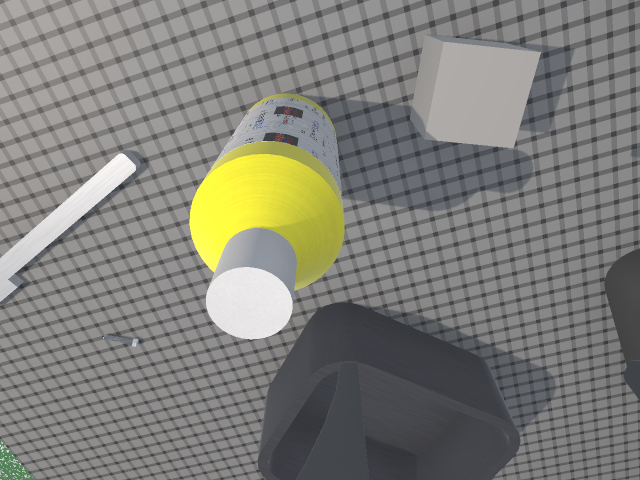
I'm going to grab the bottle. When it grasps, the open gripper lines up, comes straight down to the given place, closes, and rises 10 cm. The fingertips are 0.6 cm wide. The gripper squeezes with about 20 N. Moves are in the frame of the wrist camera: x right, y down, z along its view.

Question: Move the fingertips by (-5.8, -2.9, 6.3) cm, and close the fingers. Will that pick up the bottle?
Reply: No.

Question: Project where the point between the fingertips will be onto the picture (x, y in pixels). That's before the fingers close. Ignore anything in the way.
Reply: (256, 234)

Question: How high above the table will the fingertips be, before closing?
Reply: 16.9 cm

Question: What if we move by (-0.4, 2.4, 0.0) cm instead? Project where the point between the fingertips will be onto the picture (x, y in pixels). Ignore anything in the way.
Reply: (474, 479)

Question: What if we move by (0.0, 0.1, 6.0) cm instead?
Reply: (428, 324)
